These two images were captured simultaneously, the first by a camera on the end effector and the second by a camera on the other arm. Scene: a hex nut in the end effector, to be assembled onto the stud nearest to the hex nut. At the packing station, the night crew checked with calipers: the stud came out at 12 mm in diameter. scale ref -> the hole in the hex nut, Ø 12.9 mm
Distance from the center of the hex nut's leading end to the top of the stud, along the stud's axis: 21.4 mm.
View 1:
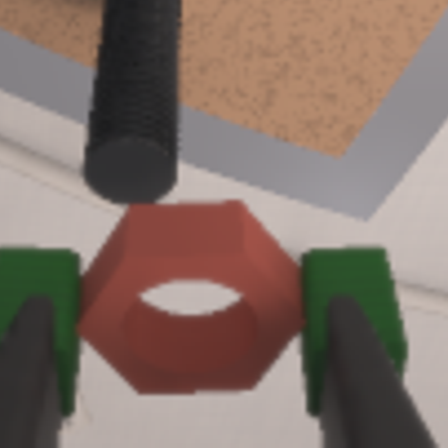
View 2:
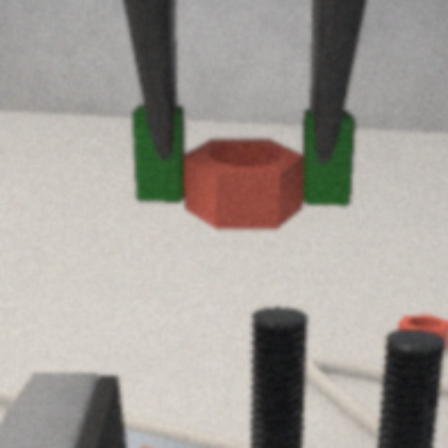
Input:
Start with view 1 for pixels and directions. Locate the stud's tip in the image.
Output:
(129, 175)
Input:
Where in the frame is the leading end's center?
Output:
(190, 271)
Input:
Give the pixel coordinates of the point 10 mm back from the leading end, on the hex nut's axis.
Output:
(190, 327)
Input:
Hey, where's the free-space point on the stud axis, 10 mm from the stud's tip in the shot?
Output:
(125, 228)
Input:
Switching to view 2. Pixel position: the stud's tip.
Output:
(279, 315)
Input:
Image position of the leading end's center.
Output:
(244, 210)
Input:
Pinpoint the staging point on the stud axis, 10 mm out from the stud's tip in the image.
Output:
(280, 265)
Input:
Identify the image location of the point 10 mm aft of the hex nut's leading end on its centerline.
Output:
(244, 156)
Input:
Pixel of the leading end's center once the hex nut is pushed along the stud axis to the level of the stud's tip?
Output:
(243, 321)
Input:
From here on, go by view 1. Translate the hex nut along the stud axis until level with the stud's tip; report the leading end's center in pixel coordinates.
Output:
(190, 151)
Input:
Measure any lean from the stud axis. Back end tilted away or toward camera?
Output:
toward
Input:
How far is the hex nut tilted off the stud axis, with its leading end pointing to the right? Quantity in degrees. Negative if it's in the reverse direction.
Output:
0
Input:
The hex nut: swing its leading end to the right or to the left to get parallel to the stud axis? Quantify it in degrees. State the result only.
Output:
0°
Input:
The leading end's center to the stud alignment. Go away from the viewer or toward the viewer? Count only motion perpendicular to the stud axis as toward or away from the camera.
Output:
Away
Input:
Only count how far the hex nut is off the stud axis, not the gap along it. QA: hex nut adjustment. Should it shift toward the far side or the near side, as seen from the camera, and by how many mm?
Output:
Far side, 4.4 mm
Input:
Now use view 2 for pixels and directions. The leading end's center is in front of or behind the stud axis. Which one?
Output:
In front
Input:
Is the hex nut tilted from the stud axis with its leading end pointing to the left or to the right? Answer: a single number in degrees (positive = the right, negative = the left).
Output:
0
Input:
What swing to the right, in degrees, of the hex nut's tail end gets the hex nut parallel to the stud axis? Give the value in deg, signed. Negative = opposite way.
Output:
0
